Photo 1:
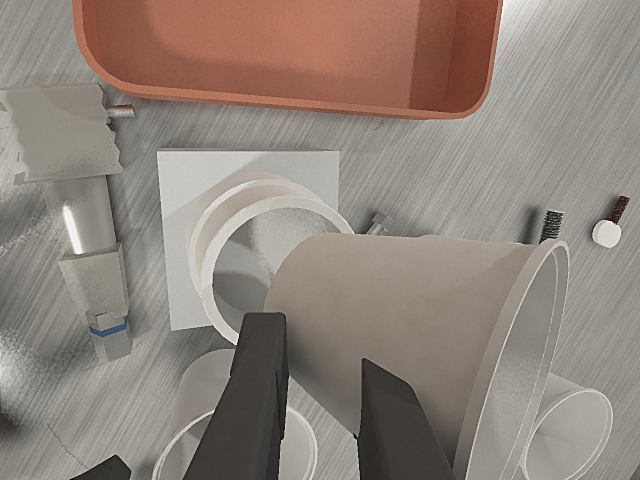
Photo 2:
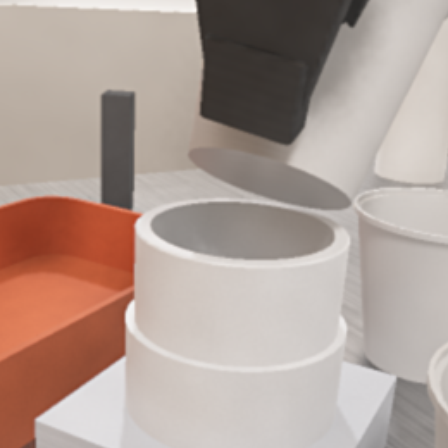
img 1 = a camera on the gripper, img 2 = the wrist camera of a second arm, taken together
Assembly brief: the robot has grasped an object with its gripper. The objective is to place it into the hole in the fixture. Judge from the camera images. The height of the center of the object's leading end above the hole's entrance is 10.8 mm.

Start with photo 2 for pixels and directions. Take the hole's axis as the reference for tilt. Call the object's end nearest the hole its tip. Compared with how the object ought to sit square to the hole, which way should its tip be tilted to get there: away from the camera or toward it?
Away from the camera
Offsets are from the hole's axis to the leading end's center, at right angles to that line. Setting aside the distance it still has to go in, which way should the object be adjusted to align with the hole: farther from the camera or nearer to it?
Nearer
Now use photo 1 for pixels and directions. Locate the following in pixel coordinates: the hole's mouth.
[286, 278]
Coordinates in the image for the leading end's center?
[315, 301]
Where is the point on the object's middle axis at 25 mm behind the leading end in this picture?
[391, 333]
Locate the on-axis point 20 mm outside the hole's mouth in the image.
[307, 305]
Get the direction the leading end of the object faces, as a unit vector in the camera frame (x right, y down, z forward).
[-0.76, -0.21, 0.62]
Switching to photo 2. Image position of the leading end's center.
[268, 180]
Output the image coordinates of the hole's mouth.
[242, 227]
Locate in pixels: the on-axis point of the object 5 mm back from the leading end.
[275, 160]
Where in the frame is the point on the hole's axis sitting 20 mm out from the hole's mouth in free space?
[248, 143]
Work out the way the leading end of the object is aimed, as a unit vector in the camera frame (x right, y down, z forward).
[-0.31, 0.95, -0.09]
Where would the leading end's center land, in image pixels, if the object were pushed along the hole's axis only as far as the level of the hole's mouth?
[265, 224]
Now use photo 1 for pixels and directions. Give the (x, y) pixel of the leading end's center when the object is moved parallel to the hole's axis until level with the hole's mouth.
[303, 287]
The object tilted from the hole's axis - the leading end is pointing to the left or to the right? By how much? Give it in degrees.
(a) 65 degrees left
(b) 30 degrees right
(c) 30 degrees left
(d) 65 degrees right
c
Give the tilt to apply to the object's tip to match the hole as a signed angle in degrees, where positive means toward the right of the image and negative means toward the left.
+30°
